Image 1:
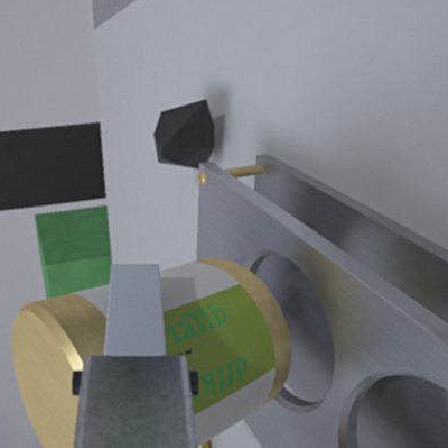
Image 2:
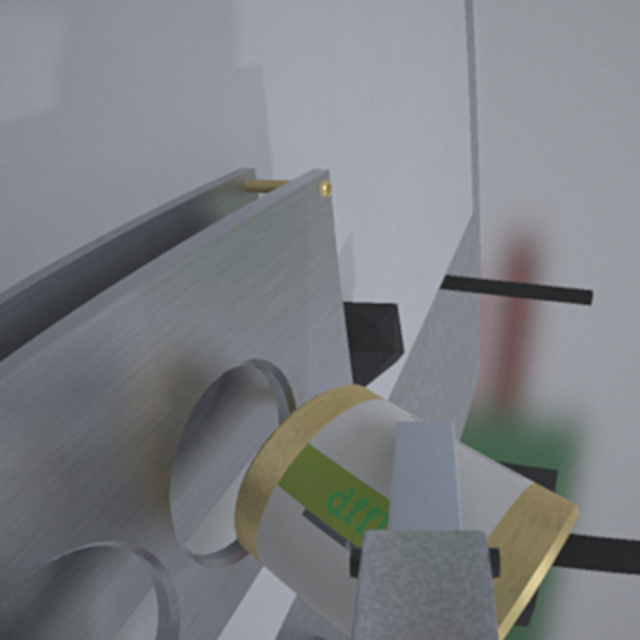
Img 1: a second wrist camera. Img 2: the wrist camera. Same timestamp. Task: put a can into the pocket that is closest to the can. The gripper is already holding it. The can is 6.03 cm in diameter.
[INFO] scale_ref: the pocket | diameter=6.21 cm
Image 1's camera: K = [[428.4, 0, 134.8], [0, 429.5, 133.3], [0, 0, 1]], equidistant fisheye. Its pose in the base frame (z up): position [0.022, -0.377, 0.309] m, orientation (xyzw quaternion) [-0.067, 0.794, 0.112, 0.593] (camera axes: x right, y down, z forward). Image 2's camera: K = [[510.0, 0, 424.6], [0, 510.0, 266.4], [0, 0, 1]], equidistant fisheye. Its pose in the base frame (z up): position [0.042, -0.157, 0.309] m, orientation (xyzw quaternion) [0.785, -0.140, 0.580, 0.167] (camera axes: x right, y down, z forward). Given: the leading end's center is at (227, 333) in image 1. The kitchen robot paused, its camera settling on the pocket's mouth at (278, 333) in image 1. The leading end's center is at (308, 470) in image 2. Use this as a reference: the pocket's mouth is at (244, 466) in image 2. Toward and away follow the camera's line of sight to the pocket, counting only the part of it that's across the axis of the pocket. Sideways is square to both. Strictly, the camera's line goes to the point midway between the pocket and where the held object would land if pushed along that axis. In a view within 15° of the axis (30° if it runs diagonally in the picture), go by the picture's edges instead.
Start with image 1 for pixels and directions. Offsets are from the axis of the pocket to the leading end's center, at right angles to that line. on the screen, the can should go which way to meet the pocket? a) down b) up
a
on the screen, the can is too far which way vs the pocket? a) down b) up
b
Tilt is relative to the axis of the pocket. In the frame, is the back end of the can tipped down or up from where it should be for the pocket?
down
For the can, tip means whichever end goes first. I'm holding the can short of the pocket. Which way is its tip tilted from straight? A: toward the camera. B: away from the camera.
B
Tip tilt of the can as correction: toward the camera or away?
As correction, the tip should be tilted 19° toward the camera.
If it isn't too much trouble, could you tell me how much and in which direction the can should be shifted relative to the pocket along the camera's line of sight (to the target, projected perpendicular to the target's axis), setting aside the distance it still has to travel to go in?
3.6 mm toward the camera
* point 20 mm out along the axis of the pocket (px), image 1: (231, 349)
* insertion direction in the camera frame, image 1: [0.96, -0.10, 0.27]
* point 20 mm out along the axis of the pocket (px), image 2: (302, 484)
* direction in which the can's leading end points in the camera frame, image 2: [-0.81, -0.35, 0.46]
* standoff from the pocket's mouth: 18.4 mm
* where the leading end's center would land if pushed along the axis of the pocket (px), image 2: (256, 455)
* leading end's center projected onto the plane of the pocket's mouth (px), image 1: (269, 320)
